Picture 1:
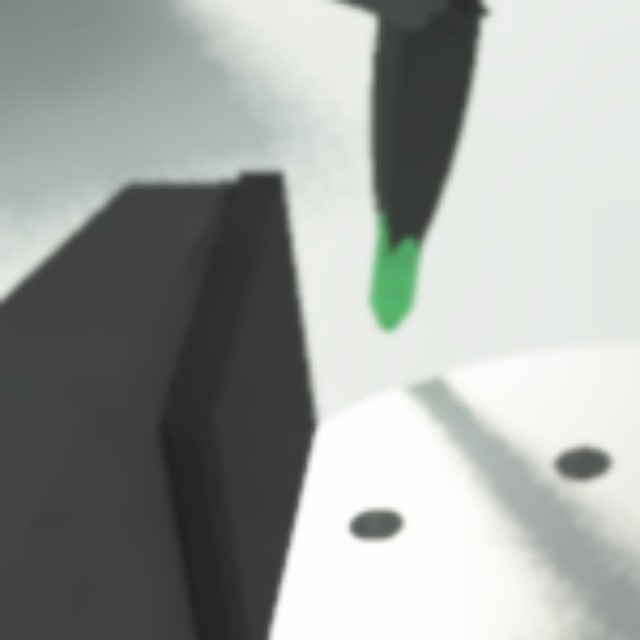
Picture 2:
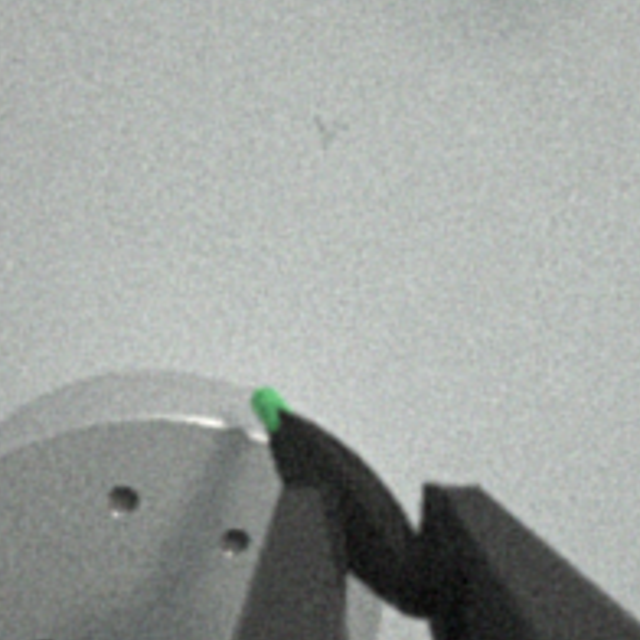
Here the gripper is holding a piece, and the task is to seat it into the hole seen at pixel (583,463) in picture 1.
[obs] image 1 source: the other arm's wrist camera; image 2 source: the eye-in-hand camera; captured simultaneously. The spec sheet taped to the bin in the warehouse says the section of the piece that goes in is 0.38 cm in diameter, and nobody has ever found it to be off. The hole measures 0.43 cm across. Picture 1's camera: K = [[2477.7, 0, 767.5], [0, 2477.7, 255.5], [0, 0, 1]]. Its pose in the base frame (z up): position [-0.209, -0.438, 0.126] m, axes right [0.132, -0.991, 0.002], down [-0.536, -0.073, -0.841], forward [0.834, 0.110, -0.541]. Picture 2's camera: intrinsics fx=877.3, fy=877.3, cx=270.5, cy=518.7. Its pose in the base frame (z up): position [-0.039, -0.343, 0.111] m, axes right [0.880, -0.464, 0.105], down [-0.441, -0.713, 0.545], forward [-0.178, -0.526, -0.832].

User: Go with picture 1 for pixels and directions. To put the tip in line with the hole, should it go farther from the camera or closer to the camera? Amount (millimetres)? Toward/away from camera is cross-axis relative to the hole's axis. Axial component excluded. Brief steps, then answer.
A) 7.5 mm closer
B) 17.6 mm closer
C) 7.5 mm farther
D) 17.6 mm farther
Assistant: Picture 1: tip at (387, 328), hole at (583, 463)
Picture 2: tip at (258, 392), hole at (234, 542)
Let g be the gap along the axis, d the offset away from picture 1's camera, and s the offset to the right in picture 1
s ≈ -14.1 mm
In picture 1 it looks 11.4 mm out along the axis: 0.79 g + 0.61 d + 0.03 s = 11.4
In picture 2 it looks -17.4 mm out along the axis: 0.57 g - 0.52 d + 0.64 s = -17.4
Solving: g = 1.4 mm, d = 17.6 mm
So: B
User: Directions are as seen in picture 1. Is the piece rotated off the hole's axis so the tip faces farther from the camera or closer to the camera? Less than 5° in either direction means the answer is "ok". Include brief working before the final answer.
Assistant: If it were straight, the piece would be seen about 56° from end-on
It's seen about 65° from end-on
Its back end leans 65 - 56 = 9° farther from the camera, so its tip points closer to the camera
So: closer
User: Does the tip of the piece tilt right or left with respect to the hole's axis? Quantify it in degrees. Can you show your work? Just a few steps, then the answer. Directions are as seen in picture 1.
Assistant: Tip at (387, 328)
20 mm back along its center line: (419, 91)
If it were straight, that would be at (366, 107)
The difference has a component of 53.7 px right
At about 13.39 px/mm, that's 53.7 / 13.39 = 4.0 mm
Its back end leans asin(4.0 / 20) = 12° that way, so its tip points left
So: left, 12°
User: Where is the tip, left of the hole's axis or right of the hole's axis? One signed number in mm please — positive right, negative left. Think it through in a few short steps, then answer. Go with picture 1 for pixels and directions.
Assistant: Tip at (387, 328), hole at (583, 463)
Gap along the axis ≈ 1.3 mm
Pushed straight in, it lands at (389, 342)
Its miss has a component of 184.6 px left
Scale that way ≈ 13.12 px/mm
Offset = 184.6 / 13.12 = 14.1 mm
So: -14.1
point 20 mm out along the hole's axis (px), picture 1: (572, 234)
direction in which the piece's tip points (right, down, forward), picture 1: [-0.18, 0.91, 0.37]
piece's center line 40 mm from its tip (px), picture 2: (417, 597)
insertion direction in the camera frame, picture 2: [-0.10, -0.54, 0.83]
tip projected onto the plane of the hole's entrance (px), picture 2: (257, 388)
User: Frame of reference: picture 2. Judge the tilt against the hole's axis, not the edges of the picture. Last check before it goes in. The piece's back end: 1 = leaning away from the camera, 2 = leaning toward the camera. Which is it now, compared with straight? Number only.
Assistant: 1
